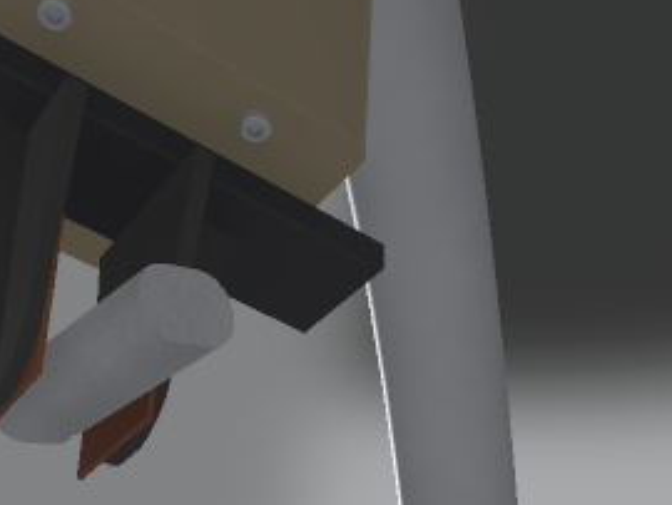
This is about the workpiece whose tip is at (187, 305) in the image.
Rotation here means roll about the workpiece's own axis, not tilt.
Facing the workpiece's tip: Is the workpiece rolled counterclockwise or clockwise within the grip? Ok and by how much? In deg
20 degrees counterclockwise
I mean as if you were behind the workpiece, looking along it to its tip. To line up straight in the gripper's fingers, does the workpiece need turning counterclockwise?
Yes
